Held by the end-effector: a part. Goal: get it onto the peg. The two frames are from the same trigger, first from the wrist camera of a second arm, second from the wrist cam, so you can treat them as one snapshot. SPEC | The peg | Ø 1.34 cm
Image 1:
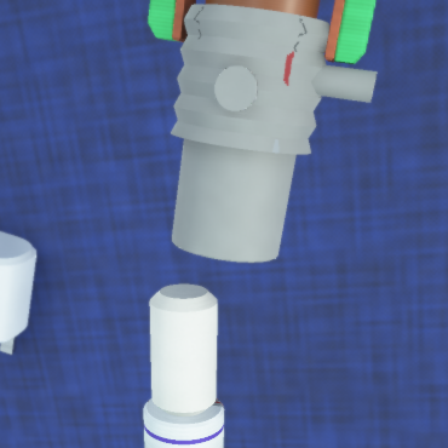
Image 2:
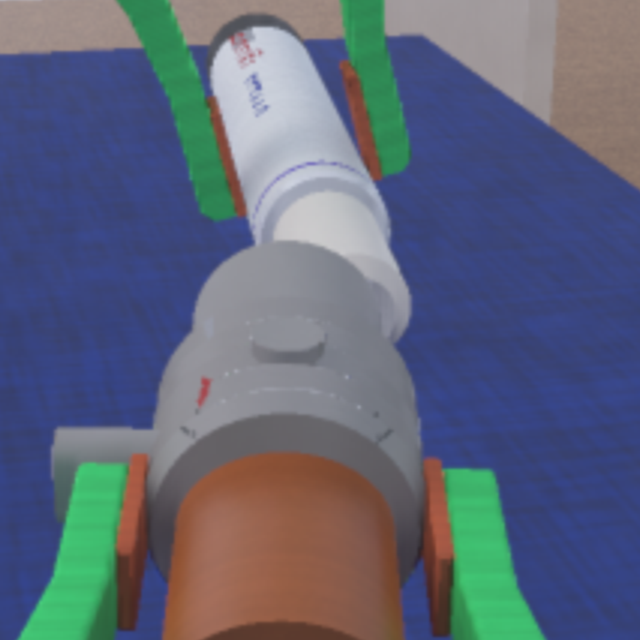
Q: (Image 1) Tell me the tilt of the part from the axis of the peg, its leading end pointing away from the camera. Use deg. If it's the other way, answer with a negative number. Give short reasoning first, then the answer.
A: If it were straight, the part would be seen about 76° from end-on
It's seen about 77° from end-on
Its rear end leans 77 - 76 = 1° farther from the camera, so its leading end points closer to the camera
Answer: -1

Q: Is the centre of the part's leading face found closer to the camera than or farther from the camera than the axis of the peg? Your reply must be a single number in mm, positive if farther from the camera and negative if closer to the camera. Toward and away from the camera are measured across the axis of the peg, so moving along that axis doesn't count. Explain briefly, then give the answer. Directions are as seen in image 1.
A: Image 1: leading end at (224, 247), peg at (183, 291)
Image 2: leading end at (287, 325), peg at (354, 316)
Let g be the gap along the axis, d the offset away from image 1's camera, and s the offset to the right in image 1
s ≈ 7.7 mm
In image 1 it looks 7.9 mm out along the axis: 0.95 g + 0.31 d - 0.01 s = 7.9
In image 2 it looks -1.6 mm out along the axis: 0.42 g + 0.9 d - 0.12 s = -1.6
Solving: g = 10.2 mm, d = -5.5 mm
Answer: -5.5

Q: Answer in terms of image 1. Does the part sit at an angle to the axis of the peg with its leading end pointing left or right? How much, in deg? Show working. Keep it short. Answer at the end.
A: Leading end at (224, 247)
30 mm back along its center line: (251, 73)
If it were straight, that would be at (228, 72)
The difference has a component of 23.1 px right
At about 5.97 px/mm, that's 23.1 / 5.97 = 3.9 mm
Its rear end leans asin(3.9 / 30) = 7° that way, so its leading end points left
Answer: Left, 7 degrees
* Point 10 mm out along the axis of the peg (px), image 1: (183, 241)
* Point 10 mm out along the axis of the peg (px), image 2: (369, 353)
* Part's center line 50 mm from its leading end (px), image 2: (284, 610)
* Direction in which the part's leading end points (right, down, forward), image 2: [0.02, -0.36, 0.93]
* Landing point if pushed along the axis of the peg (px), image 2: (277, 288)
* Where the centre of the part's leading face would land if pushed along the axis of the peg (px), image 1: (223, 300)

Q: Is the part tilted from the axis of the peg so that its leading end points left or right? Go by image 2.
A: Right

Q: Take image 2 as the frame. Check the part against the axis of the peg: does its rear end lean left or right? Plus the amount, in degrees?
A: Left, 7 degrees

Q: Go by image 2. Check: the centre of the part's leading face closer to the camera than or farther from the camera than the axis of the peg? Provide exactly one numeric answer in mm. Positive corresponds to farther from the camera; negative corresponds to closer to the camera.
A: -6.2
